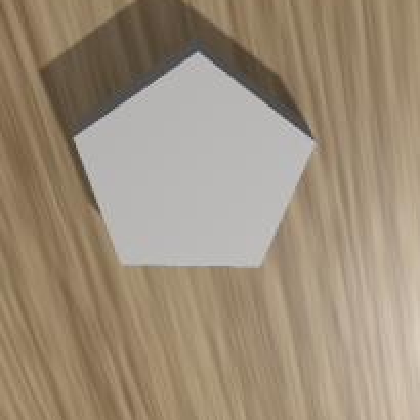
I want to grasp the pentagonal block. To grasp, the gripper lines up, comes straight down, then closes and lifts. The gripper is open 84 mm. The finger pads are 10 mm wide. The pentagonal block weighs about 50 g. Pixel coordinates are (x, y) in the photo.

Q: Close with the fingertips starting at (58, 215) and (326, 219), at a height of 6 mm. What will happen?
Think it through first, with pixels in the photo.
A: Way in: clear.
The fingers overlap it by 12 mm from their tips.
Width at the pads: 52 mm
Once gripped, the pads press on it about 20° from head-on.
Weight: about 50 g
Center of mass: (192, 165), 18 mm horizontally from the middle of where it's gripped
The pads can hold that.
Answer: It's held firmly, and lifts cleanly.
